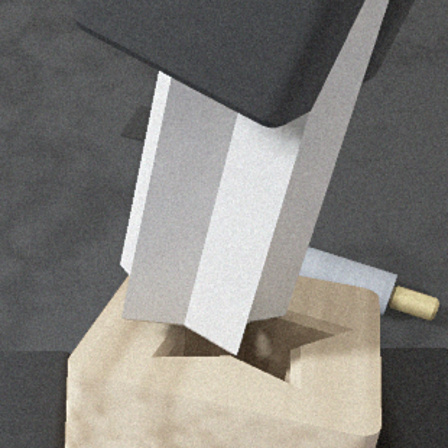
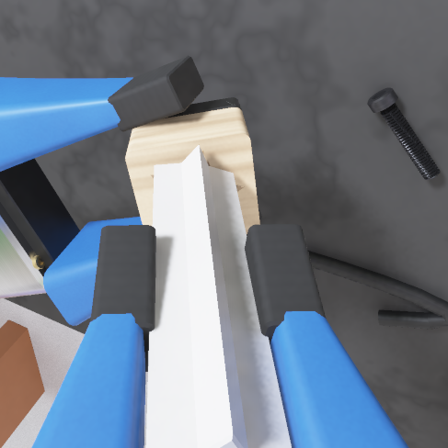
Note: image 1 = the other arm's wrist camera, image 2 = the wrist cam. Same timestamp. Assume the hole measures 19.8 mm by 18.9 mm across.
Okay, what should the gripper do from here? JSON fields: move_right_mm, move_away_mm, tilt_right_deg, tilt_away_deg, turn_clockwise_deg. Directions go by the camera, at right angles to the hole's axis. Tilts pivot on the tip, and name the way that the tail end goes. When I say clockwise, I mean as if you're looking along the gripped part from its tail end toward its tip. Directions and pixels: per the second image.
{"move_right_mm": 0.7, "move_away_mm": 5.1, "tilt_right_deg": -2, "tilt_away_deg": -7, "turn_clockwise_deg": 0}

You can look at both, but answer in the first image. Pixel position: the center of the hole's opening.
(241, 324)

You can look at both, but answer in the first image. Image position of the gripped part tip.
(194, 304)

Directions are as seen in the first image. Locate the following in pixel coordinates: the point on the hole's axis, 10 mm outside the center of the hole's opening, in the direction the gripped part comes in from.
(255, 235)

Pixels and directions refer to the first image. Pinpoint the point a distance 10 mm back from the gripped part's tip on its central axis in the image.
(217, 217)

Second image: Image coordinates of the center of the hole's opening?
(195, 194)

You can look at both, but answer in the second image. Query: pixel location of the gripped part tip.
(192, 178)

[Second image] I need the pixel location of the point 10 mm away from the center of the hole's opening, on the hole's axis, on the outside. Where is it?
(196, 216)

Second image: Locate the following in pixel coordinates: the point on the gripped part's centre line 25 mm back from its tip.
(198, 253)

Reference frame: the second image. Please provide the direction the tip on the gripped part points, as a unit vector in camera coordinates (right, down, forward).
[-0.03, -0.59, 0.81]

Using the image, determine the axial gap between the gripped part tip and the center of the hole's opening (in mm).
1.2

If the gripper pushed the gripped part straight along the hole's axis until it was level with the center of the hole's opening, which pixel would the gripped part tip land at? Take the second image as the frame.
(191, 176)

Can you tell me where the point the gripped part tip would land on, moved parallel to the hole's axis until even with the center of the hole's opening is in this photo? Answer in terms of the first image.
(193, 314)
